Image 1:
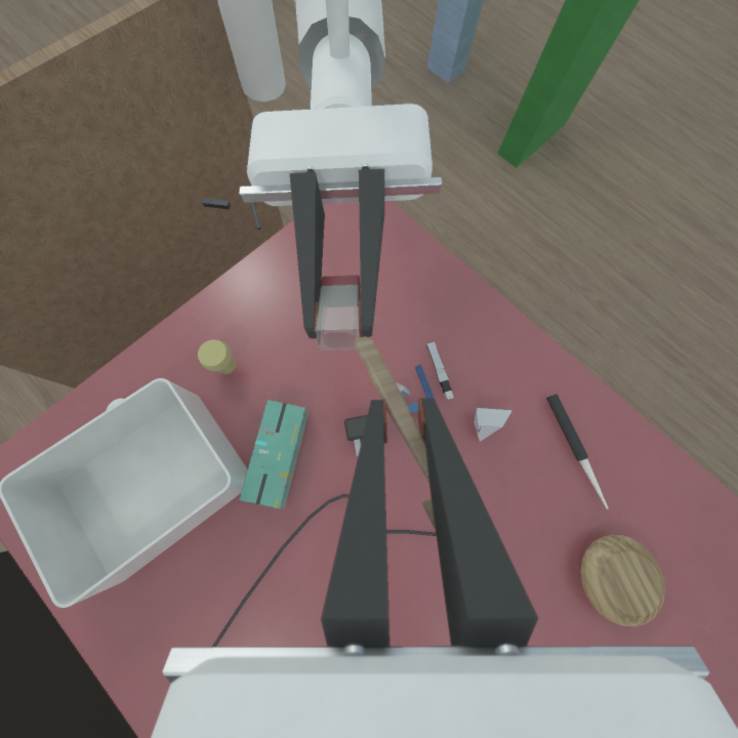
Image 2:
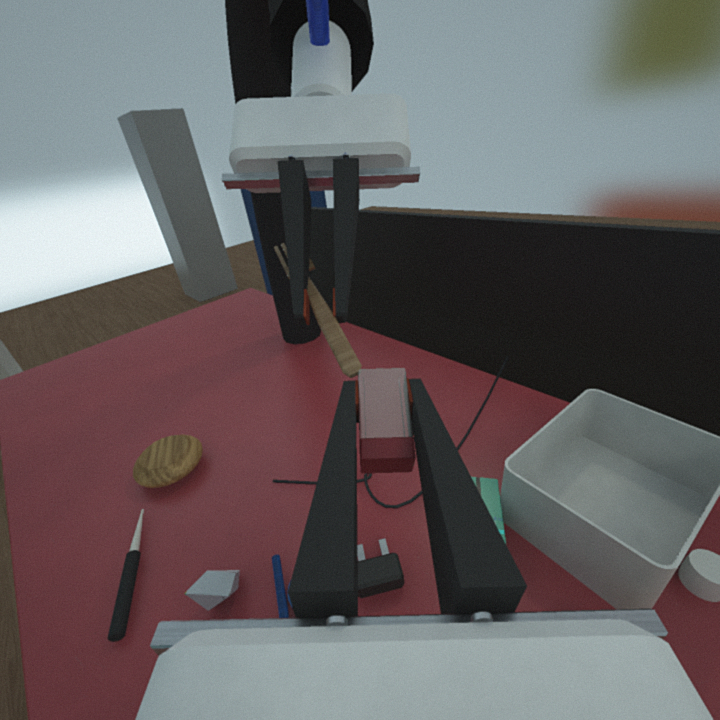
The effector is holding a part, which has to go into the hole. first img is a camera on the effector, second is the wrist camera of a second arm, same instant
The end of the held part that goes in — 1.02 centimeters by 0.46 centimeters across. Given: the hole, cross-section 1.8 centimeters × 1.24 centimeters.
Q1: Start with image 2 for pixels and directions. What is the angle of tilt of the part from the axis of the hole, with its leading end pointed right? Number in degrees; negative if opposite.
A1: 21.9
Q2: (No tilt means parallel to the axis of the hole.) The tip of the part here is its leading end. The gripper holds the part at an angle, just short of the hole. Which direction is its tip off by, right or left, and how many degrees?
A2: Right, 21.9 degrees
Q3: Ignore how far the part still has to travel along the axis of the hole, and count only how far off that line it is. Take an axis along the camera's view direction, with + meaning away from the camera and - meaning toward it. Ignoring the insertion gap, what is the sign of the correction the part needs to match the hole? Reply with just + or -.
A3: +
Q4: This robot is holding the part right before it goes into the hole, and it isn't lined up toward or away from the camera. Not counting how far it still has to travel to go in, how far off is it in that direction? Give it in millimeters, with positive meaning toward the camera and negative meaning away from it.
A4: +2 mm
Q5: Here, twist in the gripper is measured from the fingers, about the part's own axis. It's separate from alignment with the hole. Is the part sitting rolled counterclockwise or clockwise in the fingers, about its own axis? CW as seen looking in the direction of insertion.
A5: clockwise
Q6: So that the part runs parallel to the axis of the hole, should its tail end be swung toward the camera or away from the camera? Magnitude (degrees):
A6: 2.7° toward
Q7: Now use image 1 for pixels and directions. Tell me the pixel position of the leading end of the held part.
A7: [361, 339]
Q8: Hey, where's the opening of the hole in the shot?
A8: [338, 340]
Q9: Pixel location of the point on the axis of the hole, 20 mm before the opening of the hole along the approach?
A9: [336, 368]
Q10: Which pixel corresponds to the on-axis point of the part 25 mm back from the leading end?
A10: [379, 373]
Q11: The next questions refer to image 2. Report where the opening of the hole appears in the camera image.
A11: [381, 378]
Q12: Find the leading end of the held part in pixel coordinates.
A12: [355, 374]
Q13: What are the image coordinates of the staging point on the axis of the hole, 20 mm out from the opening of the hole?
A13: [379, 346]
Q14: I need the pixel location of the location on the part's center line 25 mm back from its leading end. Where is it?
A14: [337, 341]
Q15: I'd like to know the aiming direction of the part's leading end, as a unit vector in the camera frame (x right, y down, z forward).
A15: [0.39, 0.70, -0.59]
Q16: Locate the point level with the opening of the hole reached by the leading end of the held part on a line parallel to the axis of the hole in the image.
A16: [355, 376]
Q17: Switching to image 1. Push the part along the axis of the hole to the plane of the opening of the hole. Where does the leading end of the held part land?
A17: [361, 337]
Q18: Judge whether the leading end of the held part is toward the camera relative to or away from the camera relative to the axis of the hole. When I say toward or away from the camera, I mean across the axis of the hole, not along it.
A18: toward
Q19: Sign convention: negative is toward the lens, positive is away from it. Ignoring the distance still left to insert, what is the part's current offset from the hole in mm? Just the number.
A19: -3
